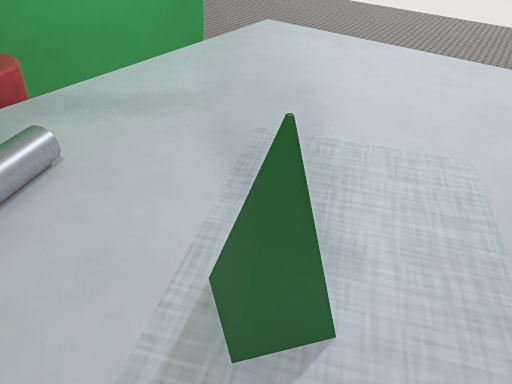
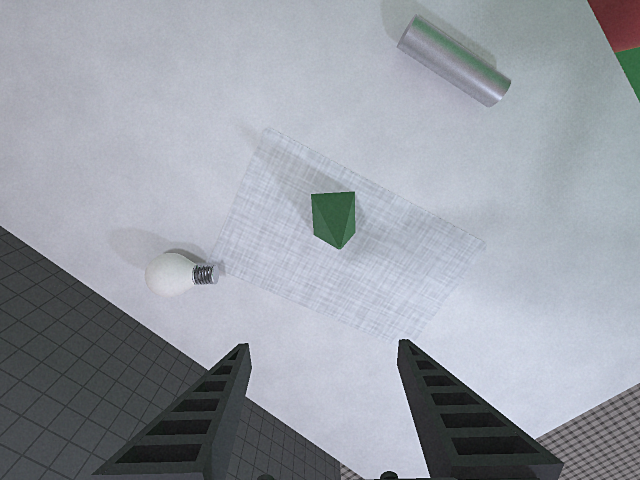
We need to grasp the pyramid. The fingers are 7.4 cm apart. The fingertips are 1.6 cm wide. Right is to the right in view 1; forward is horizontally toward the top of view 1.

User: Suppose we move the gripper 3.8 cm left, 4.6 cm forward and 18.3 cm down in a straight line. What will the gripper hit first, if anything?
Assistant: Nothing
